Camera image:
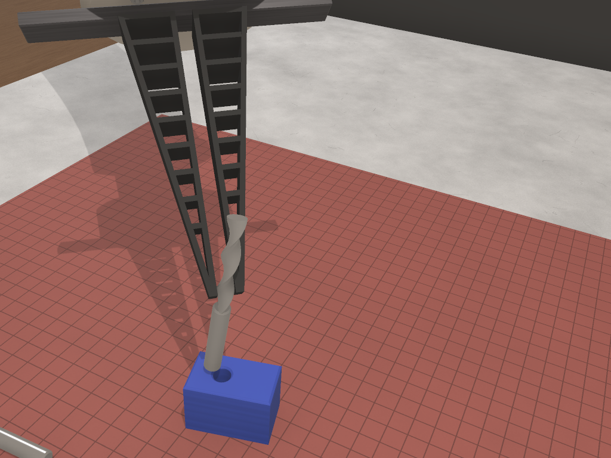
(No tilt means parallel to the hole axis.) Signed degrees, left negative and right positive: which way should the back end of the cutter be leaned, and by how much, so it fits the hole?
-7°
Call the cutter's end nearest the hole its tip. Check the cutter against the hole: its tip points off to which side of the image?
Left
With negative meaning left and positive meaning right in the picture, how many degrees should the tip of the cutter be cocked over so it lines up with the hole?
7°
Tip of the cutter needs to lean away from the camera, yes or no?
No
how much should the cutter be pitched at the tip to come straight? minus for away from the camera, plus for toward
+7°
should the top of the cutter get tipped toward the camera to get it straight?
no
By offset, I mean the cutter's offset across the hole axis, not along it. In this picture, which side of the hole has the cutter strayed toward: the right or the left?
It has strayed toward the left.
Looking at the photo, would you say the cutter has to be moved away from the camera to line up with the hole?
No
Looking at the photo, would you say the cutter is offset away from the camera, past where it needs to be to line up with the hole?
Yes
